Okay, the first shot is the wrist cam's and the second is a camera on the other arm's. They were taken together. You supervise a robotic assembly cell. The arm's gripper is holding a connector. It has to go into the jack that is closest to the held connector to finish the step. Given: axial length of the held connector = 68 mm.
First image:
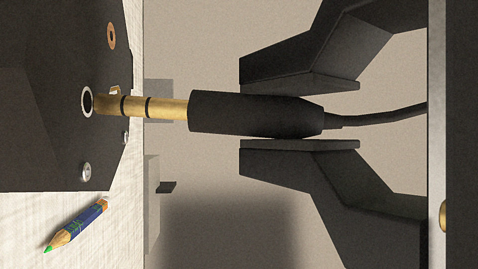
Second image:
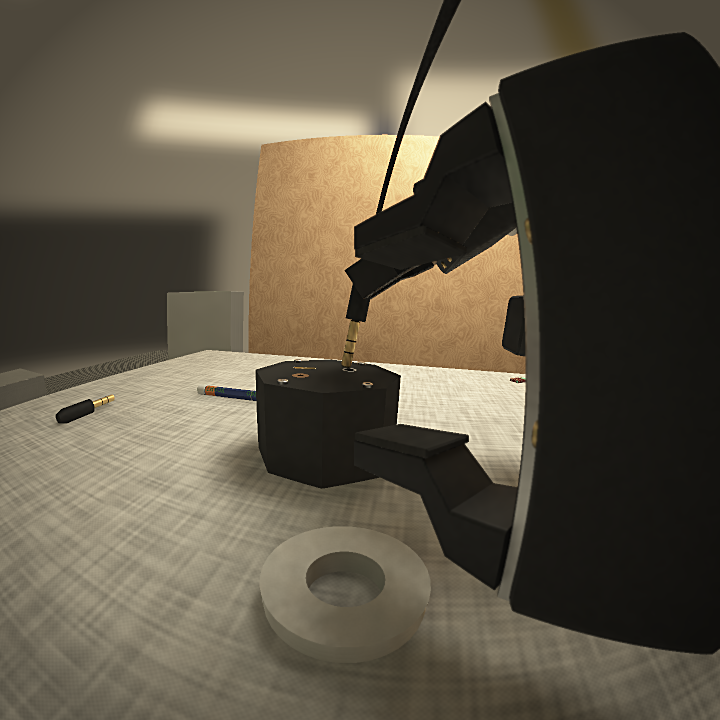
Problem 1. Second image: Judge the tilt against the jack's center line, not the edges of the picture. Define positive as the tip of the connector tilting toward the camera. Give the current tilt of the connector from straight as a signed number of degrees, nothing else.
3

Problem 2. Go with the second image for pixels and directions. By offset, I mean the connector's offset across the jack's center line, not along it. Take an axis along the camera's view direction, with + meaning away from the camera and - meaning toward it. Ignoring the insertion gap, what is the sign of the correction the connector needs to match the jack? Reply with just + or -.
-

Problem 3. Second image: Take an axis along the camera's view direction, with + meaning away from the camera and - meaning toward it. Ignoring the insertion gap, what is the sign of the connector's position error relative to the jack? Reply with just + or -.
+

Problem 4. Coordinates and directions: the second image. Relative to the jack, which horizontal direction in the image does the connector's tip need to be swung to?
Right

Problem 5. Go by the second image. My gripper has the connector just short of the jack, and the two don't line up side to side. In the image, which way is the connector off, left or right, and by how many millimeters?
Left, 2.4 mm
